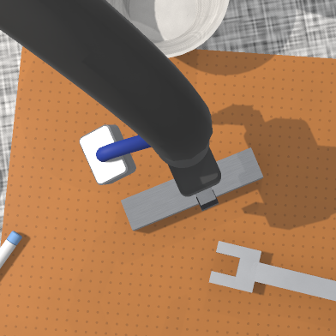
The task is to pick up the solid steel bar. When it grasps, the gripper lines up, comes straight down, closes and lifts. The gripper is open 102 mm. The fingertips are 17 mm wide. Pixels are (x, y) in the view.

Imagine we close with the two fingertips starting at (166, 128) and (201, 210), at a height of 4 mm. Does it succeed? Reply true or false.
true
